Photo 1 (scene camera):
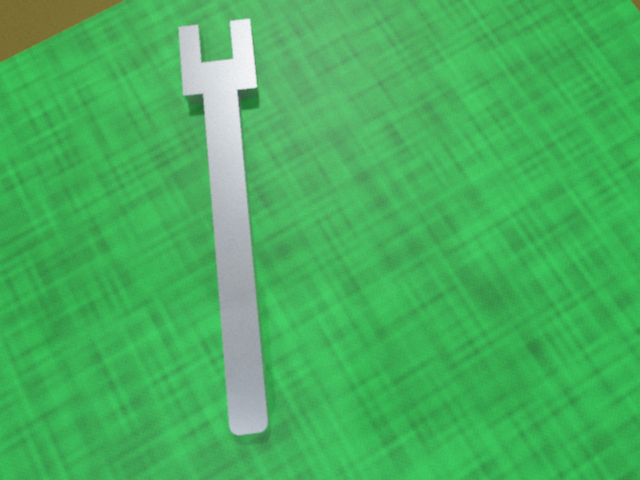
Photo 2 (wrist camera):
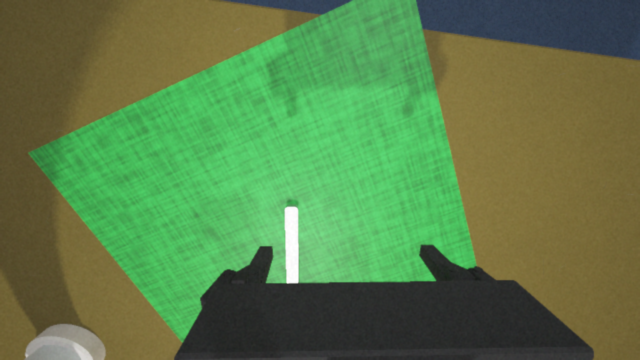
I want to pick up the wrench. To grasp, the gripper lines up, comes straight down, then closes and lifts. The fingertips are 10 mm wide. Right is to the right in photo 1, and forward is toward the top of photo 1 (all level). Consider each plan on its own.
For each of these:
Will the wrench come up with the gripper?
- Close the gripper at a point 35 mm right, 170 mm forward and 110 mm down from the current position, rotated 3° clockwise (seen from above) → Yes.
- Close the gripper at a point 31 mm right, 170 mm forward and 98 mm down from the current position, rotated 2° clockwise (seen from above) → No.
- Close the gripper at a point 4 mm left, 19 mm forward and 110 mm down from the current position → No.
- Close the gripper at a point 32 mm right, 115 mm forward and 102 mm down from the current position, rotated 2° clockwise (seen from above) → No.
